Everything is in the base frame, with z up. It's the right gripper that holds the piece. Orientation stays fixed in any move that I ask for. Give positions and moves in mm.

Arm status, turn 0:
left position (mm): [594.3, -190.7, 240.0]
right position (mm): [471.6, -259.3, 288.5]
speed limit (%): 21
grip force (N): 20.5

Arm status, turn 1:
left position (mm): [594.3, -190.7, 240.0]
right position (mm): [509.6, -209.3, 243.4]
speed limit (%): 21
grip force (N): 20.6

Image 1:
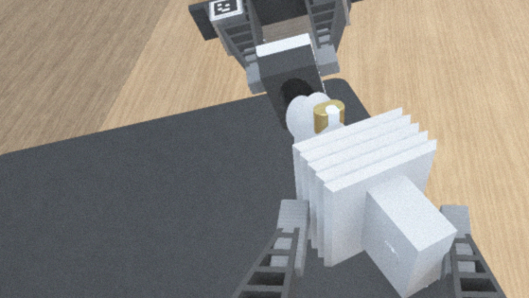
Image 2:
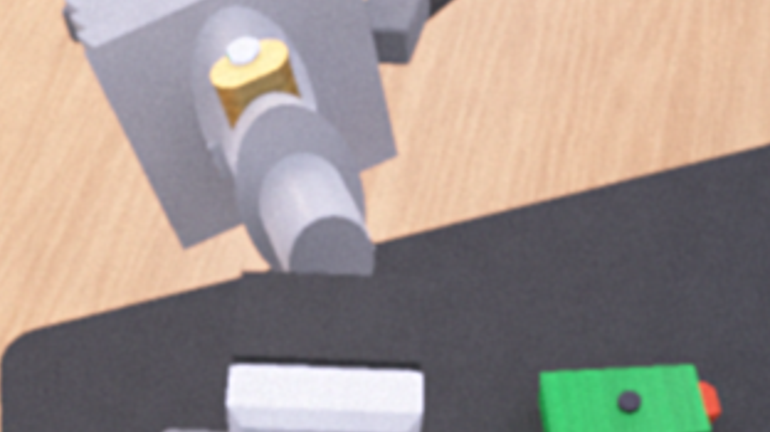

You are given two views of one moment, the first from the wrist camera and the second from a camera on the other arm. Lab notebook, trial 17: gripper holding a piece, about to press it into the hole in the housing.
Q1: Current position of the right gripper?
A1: [509.6, -209.3, 243.4]
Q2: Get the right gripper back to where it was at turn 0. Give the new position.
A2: [471.6, -259.3, 288.5]
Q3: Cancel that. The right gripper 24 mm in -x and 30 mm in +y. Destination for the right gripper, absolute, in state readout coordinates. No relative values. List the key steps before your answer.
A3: Now at [509.6, -209.3, 243.4]
Move by [-24.0, 30.0, 0.0]
x: 509.6 - 24.0 = 485.6
y: -209.3 + 30.0 = -179.3
z: 243.4 + 0.0 = 243.4
Answer: [485.6, -179.3, 243.4]
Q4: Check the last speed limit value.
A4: 21%
